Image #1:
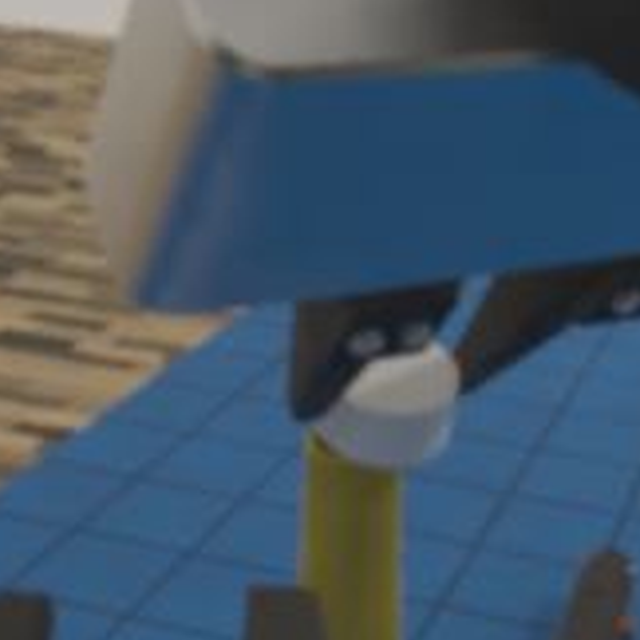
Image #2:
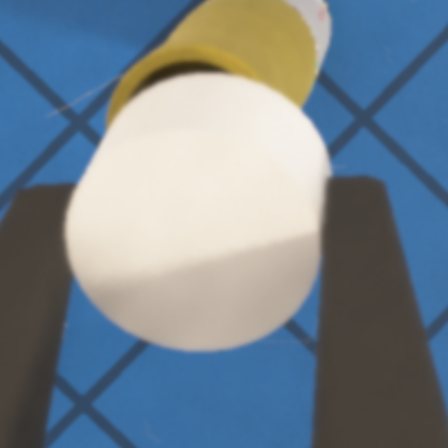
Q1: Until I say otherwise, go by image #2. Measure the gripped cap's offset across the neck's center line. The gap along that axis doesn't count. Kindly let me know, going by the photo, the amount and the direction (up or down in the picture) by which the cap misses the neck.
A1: Down, 4.4 mm
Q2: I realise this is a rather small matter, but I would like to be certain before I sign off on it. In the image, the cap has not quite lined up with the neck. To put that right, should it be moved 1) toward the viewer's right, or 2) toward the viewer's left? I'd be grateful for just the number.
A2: 2
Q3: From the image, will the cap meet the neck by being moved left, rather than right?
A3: Yes
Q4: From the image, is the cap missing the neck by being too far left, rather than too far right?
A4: No
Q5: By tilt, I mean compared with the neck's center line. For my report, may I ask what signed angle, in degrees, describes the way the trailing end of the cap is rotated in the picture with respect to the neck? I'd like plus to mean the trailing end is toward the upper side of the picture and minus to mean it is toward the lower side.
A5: -17°
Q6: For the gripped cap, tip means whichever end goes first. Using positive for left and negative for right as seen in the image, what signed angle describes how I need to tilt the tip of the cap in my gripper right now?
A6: 3°
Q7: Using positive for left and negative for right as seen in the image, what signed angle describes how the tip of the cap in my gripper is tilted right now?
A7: -3°
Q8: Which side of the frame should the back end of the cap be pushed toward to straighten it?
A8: Right
